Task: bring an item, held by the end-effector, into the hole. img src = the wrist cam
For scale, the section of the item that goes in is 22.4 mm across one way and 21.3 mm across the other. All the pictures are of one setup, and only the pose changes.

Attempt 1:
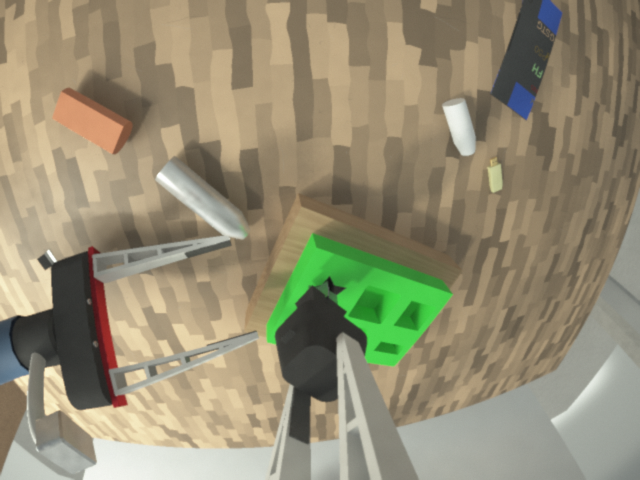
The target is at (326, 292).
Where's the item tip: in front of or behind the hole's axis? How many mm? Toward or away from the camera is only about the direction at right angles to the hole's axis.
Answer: in front, 4.3 mm

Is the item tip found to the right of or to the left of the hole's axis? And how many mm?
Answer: left, 4.3 mm

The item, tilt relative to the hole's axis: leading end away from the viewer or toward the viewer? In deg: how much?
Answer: away, 13.4°
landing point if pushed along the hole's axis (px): (320, 289)
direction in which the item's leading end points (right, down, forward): [0.00, -0.28, 0.96]

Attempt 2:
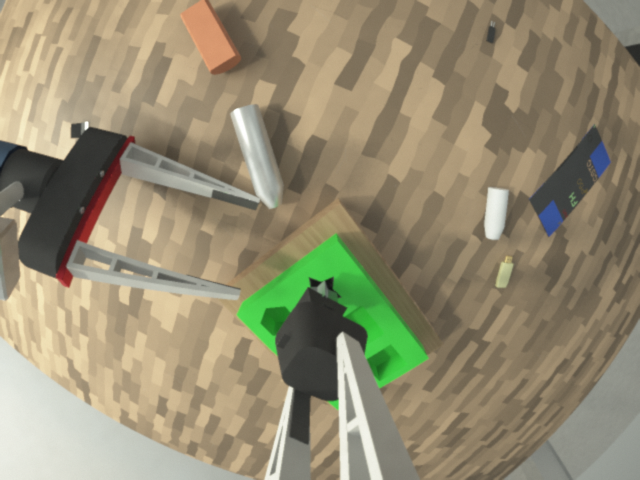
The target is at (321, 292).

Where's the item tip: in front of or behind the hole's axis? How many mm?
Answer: behind, 0.7 mm

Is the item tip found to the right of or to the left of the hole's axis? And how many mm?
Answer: left, 0.7 mm

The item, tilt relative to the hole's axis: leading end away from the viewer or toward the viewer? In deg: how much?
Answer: 0.0°
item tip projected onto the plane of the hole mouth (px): (320, 293)
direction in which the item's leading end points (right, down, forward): [0.00, -0.28, 0.96]

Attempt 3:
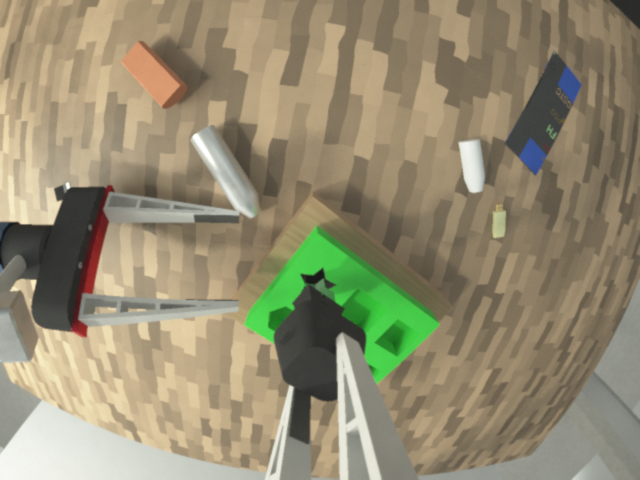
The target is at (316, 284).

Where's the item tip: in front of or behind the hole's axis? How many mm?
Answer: behind, 0.7 mm

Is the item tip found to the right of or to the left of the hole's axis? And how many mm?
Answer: right, 0.9 mm

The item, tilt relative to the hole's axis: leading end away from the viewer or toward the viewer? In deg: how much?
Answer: toward, 0.1°
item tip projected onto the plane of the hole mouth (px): (317, 285)
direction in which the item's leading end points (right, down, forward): [-0.03, -0.31, 0.95]

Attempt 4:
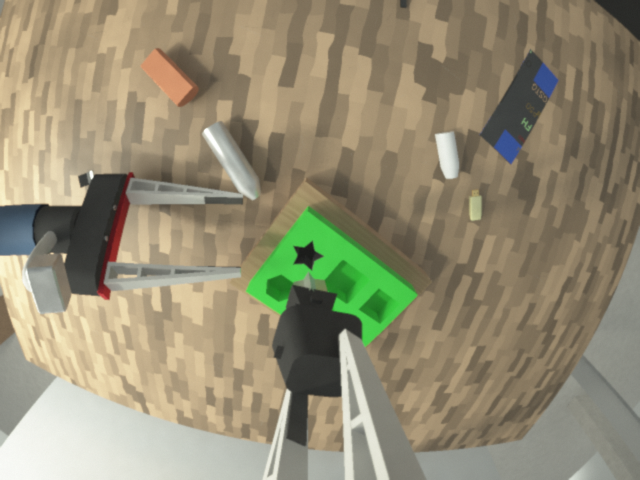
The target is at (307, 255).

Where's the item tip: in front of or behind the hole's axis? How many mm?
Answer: in front, 0.8 mm

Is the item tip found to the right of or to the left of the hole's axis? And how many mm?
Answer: right, 3.4 mm

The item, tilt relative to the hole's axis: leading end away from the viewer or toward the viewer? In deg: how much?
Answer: toward, 2.6°
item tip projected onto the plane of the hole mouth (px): (310, 255)
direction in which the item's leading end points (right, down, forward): [-0.11, -0.38, 0.92]

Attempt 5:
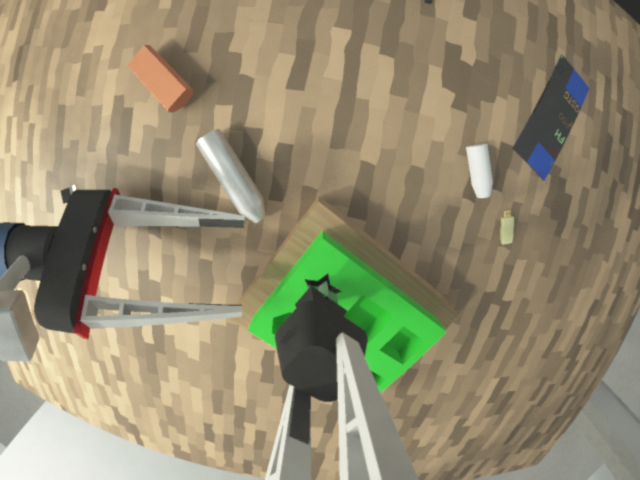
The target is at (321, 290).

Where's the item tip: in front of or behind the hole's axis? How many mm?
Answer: 0.0 mm

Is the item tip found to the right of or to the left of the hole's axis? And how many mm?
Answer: 0.0 mm

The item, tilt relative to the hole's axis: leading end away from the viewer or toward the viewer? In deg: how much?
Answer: 0.0°
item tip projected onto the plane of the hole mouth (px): (321, 290)
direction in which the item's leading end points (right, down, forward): [0.00, -0.28, 0.96]

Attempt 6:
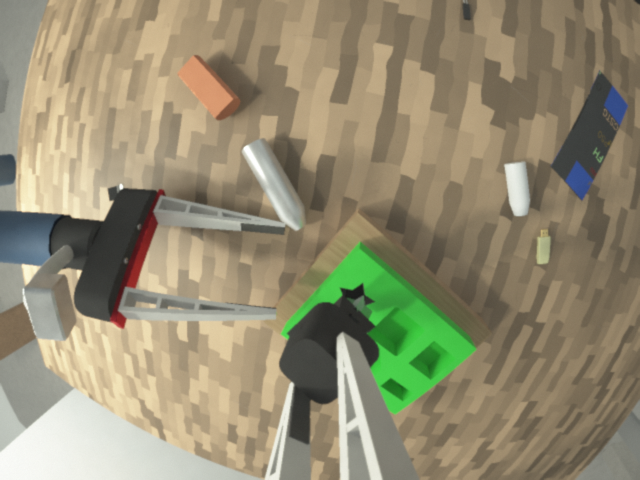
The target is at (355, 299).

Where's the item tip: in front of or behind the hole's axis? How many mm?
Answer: behind, 1.8 mm

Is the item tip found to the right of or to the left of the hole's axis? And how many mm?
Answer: right, 2.2 mm

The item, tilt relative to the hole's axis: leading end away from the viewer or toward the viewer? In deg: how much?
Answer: away, 3.4°
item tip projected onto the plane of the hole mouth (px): (357, 302)
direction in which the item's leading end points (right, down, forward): [0.33, -0.16, 0.93]

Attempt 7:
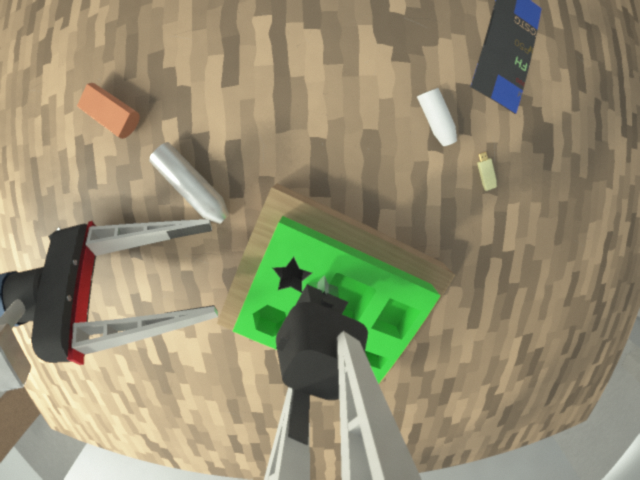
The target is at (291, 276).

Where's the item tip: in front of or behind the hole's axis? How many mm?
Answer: behind, 7.1 mm

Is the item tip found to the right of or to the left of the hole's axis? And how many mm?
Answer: right, 22.6 mm

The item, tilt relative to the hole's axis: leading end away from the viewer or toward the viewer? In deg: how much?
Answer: toward, 3.3°
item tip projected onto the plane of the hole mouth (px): (321, 288)
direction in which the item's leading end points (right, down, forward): [0.01, -0.34, 0.94]

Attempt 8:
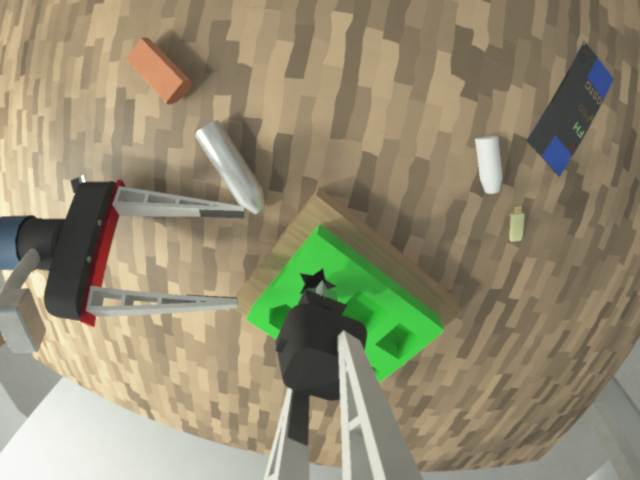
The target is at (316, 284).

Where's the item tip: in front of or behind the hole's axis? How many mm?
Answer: behind, 2.7 mm

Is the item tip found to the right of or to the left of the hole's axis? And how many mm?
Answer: right, 4.6 mm

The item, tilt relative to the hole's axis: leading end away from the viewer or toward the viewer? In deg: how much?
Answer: away, 5.7°
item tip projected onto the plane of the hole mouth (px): (321, 289)
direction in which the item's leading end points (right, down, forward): [0.00, -0.28, 0.96]
